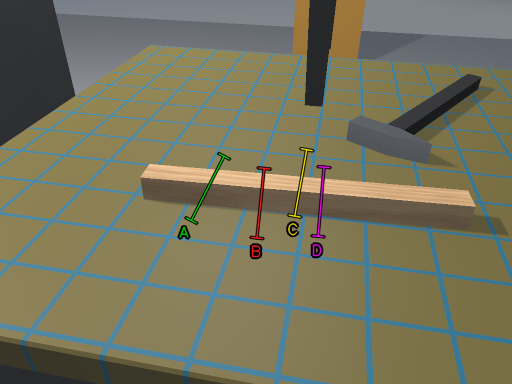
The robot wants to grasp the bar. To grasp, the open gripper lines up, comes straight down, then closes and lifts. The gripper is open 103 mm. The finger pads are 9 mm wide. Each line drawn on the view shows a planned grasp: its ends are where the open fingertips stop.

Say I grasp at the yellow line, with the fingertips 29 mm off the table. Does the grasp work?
No
